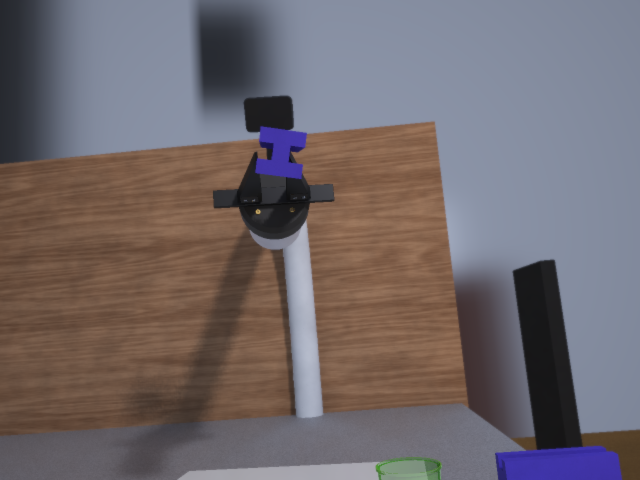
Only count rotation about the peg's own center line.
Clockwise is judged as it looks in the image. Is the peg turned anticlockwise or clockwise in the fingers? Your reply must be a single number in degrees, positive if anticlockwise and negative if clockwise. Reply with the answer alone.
-10
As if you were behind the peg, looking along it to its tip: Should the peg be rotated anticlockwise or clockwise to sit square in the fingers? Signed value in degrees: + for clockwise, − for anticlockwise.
10
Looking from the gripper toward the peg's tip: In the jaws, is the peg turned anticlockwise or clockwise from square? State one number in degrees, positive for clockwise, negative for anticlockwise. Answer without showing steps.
-10
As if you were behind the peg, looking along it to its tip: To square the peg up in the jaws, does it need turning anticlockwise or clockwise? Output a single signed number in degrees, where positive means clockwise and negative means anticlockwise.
10
